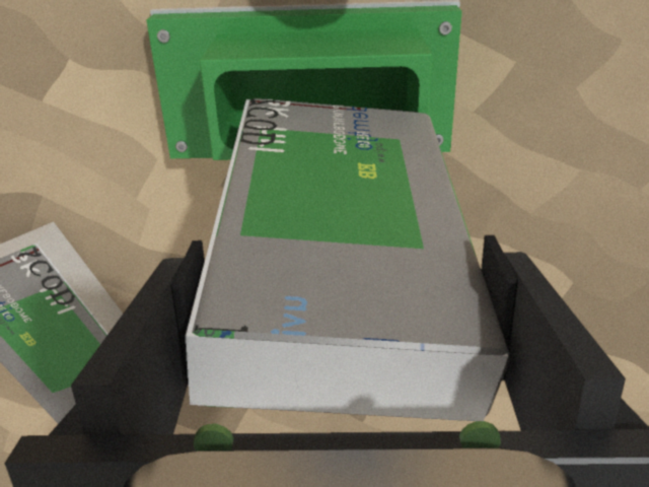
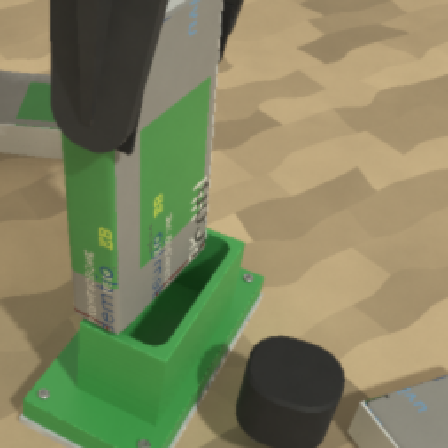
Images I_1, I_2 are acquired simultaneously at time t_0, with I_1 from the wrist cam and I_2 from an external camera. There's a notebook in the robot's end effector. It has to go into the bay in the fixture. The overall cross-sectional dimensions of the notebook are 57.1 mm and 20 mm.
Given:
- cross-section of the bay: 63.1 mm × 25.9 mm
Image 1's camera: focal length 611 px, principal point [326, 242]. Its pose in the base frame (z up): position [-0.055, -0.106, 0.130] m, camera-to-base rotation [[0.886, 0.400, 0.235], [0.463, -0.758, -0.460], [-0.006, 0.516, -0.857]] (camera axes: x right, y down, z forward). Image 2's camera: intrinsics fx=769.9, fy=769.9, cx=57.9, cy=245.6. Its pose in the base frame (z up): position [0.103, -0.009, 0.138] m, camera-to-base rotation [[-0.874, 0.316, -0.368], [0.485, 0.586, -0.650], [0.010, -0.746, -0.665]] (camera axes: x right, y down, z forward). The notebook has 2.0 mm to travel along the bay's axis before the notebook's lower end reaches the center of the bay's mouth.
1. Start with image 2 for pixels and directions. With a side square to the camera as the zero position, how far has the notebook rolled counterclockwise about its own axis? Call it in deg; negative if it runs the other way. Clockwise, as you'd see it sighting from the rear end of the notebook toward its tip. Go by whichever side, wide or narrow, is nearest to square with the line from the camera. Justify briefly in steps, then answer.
Across its tip, its midline runs from [121, 268] to [163, 287]
Square to the camera, that would run from [116, 277] to [167, 277]
So it's rolled about 34° clockwise
Answer: -34
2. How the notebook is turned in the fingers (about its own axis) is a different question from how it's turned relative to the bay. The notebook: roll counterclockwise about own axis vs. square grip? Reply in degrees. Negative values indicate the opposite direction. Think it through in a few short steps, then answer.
Across its tip, its midline runs from [121, 268] to [163, 287]
Square in the fingers, that would run from [119, 269] to [165, 285]
So it's rolled about 7° clockwise
Answer: -7
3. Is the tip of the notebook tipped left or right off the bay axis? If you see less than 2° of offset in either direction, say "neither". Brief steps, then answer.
Tip at [142, 277]
50 mm back along its center line: [142, 159]
If it were straight, that would be at [155, 163]
The difference has a component of 13.2 px left
At about 3.19 px/mm, that's 13.2 / 3.19 = 4.1 mm
Its rear end leans asin(4.1 / 50) = 5° that way, so its tip points right
Answer: right
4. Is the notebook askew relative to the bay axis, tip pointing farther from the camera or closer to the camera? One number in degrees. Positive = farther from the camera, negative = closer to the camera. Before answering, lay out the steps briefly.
If it were straight, the notebook would be seen about 46° from end-on
It's seen about 48° from end-on
Its rear end leans 48 - 46 = 2° farther from the camera, so its tip points closer to the camera
Answer: -2
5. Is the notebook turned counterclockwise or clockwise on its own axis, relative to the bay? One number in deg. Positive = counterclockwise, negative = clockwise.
-7
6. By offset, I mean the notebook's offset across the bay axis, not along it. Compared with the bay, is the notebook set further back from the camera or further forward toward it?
Further forward
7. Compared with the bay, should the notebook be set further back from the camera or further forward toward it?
Further back
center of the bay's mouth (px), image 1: [317, 110]
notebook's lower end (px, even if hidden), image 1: [336, 134]
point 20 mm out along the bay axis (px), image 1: [315, 133]
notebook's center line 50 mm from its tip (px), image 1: [340, 223]
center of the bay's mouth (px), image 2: [167, 279]
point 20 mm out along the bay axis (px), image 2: [173, 237]
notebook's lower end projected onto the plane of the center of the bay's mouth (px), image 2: [141, 281]
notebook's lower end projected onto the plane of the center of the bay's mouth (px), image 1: [336, 132]
